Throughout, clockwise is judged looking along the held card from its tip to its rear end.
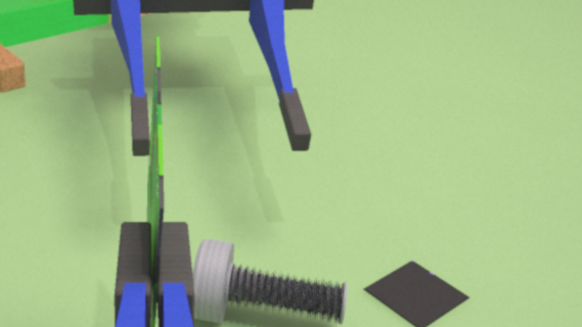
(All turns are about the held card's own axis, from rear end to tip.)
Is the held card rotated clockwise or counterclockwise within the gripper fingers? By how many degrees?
Counterclockwise, 3°
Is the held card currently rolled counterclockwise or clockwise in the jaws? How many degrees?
Counterclockwise, 3°
